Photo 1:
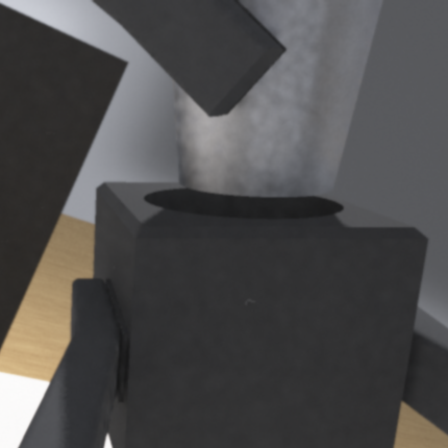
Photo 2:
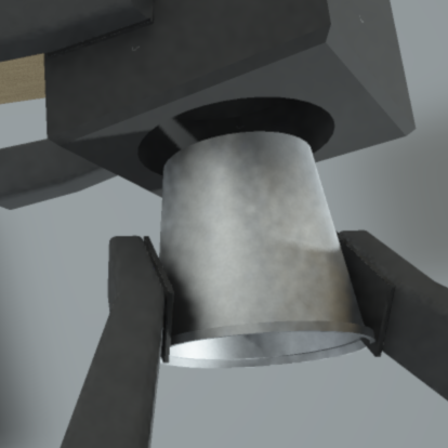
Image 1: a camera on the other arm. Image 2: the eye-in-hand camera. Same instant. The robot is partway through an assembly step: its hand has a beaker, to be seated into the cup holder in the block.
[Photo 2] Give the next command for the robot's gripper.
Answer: It's lined up and straight, so push it straight in.
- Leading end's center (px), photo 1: (253,185)
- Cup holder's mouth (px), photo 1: (239,201)
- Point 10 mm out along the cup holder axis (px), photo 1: (243,159)
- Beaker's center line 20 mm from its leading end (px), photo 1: (261,99)
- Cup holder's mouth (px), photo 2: (233,144)
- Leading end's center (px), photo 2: (235,164)
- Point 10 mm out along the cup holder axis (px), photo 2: (237,182)
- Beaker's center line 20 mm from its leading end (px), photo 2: (244,241)
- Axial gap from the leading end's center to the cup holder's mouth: 4 mm
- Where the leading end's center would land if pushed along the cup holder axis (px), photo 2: (234,148)
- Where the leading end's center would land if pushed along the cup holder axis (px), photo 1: (252,201)
